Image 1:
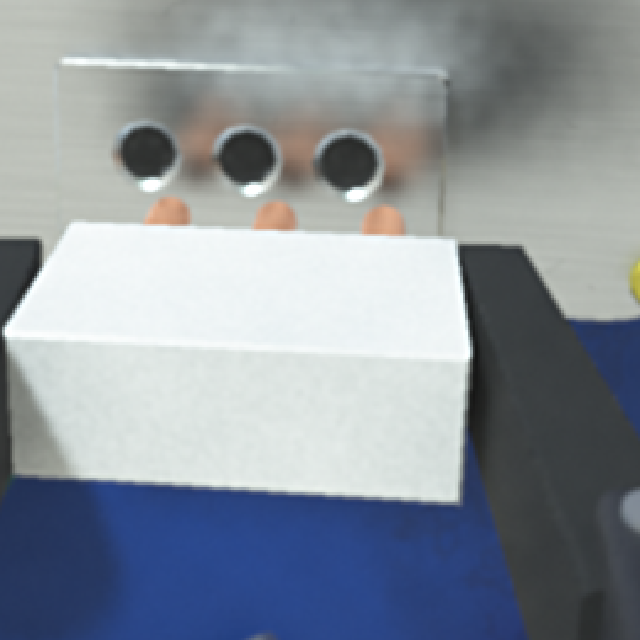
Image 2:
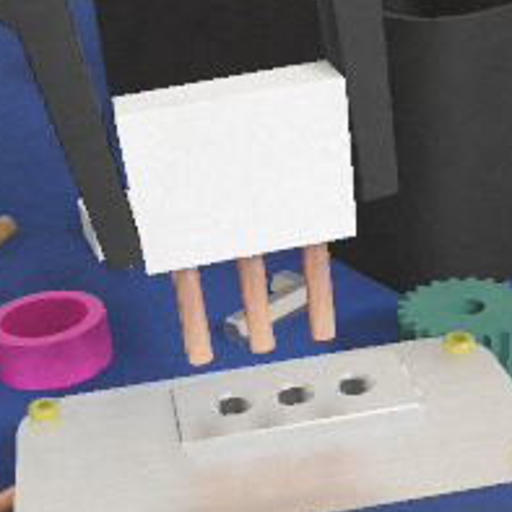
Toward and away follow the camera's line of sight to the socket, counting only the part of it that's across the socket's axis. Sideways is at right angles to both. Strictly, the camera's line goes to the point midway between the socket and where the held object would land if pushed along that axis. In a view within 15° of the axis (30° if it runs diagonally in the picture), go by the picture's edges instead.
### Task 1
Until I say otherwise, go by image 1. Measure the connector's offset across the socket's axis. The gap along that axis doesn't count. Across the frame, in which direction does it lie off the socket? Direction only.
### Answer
right
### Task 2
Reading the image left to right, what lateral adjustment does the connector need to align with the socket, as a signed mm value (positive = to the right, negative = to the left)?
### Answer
-5.9 mm
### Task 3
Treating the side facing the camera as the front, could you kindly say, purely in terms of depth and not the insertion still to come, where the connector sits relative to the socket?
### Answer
Behind it
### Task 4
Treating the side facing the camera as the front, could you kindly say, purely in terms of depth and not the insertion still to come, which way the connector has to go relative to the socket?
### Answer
Toward the front
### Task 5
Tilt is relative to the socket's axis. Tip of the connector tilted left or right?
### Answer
Left
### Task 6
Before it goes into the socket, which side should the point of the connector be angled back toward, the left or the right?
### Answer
It should be angled back toward the right.
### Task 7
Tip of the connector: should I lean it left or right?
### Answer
Right.
